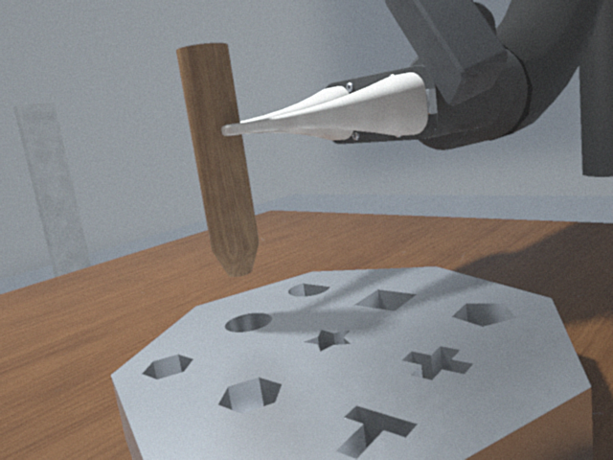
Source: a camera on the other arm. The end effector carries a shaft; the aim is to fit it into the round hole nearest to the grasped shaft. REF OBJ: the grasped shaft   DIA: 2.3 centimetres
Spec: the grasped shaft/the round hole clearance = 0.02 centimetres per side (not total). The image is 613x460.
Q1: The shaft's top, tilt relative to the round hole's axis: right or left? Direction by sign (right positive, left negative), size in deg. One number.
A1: 0
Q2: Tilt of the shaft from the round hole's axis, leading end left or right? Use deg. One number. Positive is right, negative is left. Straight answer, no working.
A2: 0
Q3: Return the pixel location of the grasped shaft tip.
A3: (240, 273)
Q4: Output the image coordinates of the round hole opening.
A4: (248, 322)
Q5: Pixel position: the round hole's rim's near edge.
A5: (250, 331)
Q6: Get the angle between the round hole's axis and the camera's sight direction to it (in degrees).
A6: 69
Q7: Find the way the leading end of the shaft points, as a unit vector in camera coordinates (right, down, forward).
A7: [0.14, 0.97, 0.19]
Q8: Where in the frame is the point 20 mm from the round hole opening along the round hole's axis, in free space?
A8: (242, 283)
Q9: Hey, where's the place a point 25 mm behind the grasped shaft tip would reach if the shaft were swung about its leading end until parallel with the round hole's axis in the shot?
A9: (231, 222)
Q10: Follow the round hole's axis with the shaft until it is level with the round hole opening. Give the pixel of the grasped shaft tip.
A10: (248, 322)
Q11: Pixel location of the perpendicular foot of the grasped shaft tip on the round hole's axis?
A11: (240, 273)
